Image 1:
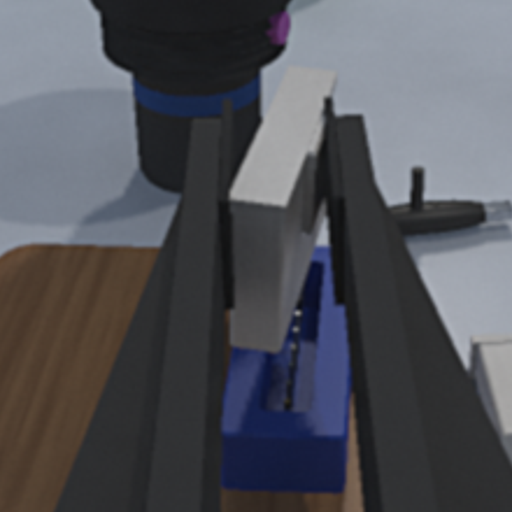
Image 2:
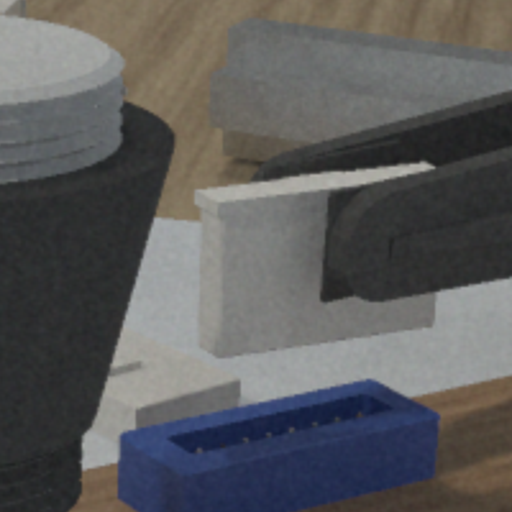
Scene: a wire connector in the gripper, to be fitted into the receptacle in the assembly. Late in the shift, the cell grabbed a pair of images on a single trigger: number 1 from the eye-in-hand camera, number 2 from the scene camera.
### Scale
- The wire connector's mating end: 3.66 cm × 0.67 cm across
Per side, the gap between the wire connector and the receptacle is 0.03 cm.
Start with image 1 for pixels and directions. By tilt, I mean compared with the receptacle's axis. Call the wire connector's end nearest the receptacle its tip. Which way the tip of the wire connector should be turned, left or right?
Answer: It should be turned to the right.

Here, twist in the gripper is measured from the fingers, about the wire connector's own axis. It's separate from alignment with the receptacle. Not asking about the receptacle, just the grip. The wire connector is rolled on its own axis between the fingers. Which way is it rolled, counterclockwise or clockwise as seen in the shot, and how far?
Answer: Clockwise, 12.6°

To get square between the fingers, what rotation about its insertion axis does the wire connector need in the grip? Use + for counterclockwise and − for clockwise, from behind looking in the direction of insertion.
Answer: 12.6°

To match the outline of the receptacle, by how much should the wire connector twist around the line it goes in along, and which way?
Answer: Anticlockwise, 7.0°.

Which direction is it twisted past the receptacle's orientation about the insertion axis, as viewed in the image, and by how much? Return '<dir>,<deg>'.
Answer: clockwise,7.0

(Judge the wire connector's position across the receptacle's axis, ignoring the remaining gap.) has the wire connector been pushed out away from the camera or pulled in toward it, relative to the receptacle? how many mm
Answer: pulled in toward the camera, 4 mm

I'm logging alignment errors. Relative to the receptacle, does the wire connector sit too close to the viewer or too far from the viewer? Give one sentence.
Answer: It sits too close to the viewer.

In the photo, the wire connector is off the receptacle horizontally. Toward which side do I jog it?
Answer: The right side
